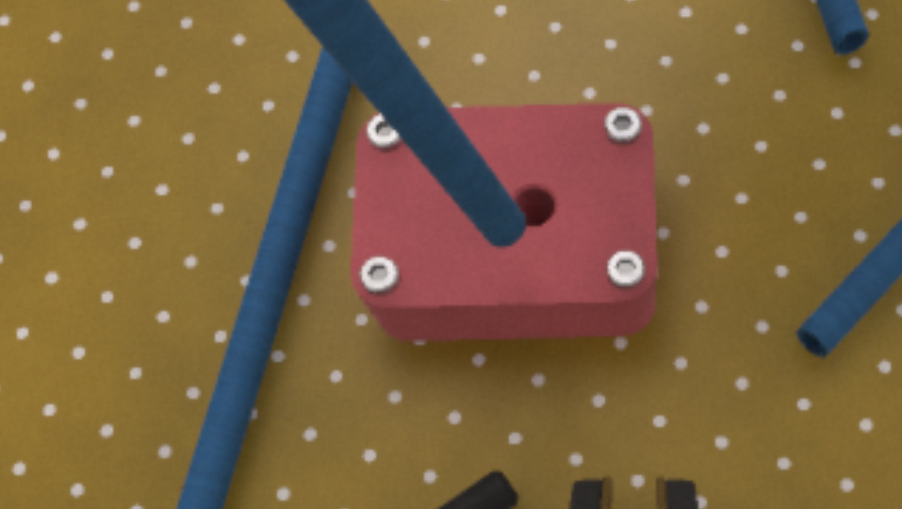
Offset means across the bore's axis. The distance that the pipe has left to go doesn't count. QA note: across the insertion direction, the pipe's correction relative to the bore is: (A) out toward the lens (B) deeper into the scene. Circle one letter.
B

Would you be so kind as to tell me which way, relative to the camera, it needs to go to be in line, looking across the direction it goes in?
Away from the camera

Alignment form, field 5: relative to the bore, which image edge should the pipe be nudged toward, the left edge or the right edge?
Right edge

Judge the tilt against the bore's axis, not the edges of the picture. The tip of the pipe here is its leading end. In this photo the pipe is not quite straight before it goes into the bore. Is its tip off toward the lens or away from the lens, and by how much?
Toward the lens, 4°

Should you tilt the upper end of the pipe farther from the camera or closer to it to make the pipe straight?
closer

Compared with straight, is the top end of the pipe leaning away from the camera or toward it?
Away

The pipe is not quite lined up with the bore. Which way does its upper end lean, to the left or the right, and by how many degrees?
To the left, 14°

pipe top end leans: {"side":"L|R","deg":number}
{"side":"L","deg":14}

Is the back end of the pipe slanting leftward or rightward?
It slants leftward.
